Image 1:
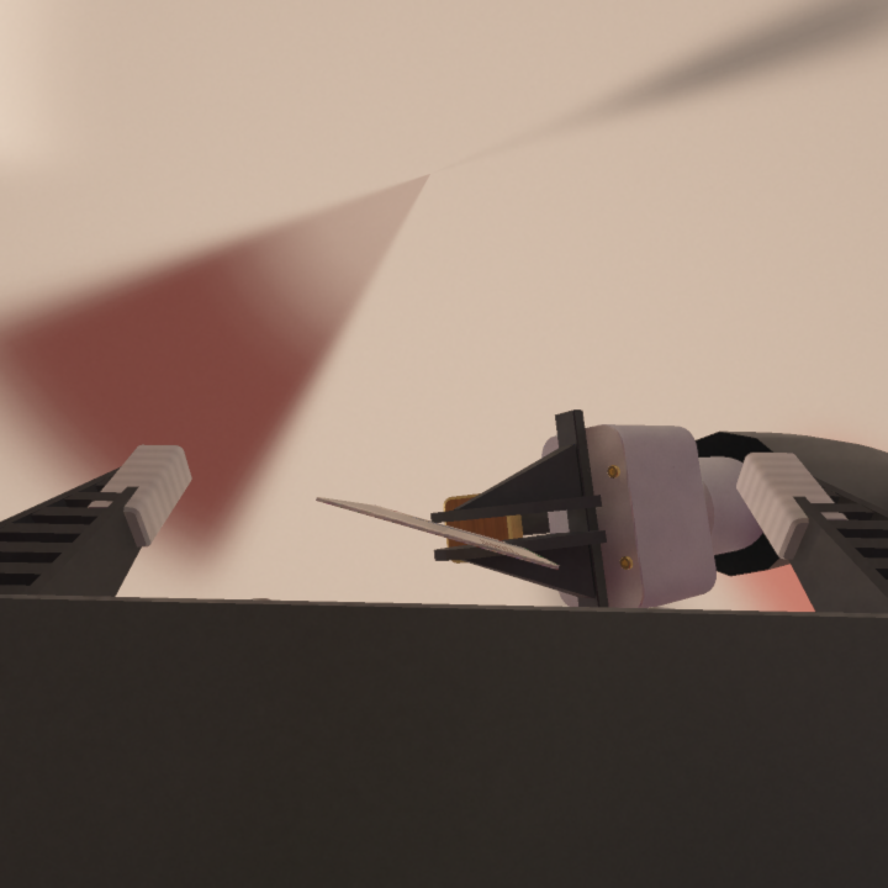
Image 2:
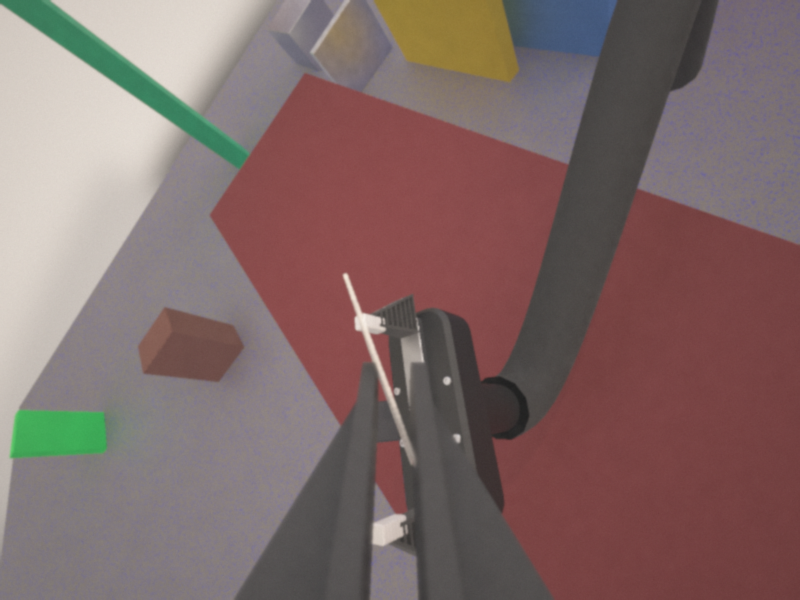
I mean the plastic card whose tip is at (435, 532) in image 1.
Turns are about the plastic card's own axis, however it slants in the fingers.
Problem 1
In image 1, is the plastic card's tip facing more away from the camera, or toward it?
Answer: toward

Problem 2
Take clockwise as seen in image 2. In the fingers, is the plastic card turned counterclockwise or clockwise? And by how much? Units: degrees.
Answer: counterclockwise, 21°
